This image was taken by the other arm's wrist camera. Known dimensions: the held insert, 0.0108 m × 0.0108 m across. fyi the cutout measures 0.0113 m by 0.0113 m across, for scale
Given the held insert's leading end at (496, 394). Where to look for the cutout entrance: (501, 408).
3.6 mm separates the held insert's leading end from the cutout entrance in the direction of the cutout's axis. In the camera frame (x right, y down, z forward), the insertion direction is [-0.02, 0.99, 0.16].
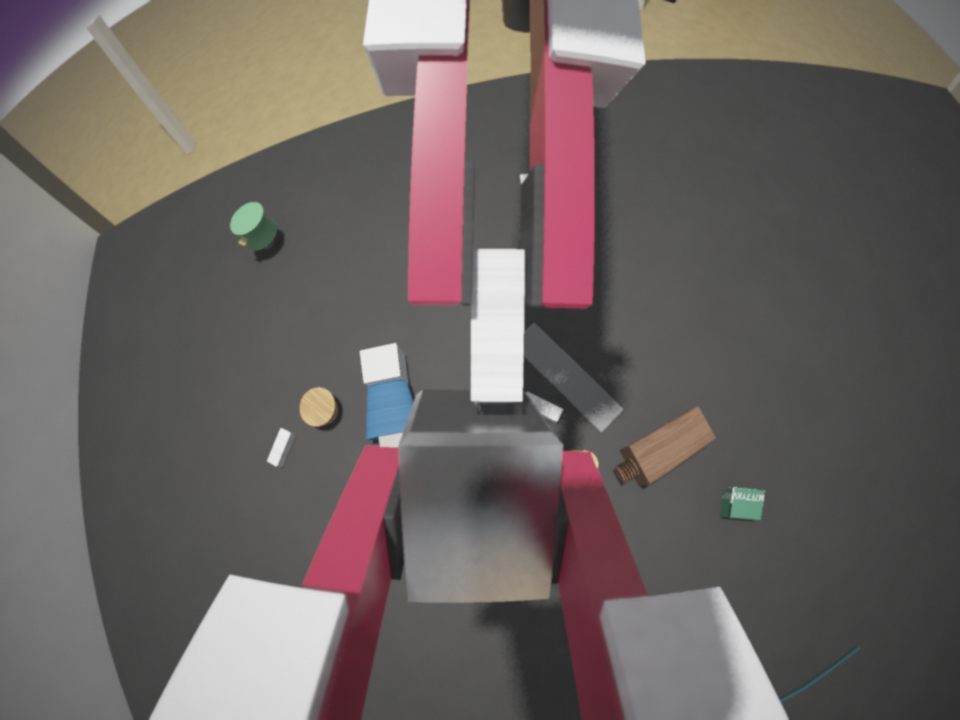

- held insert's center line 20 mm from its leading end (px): (497, 305)
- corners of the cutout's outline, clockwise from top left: (475, 402), (522, 402), (529, 414), (478, 414)
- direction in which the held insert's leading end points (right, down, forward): [0.00, 0.98, 0.18]

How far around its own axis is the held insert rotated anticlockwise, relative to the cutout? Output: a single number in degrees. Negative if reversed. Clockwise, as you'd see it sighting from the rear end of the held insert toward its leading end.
-6

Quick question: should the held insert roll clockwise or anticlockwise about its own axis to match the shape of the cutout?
anticlockwise

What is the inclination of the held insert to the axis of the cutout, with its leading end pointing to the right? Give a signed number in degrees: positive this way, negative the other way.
1

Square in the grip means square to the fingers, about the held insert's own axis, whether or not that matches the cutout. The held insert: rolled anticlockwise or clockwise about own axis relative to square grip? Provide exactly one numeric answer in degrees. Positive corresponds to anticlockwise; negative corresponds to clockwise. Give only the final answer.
-6

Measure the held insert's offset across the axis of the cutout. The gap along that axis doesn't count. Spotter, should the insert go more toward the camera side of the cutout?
No

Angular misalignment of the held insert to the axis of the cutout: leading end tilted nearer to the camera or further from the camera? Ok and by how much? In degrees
2° further
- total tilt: 2°
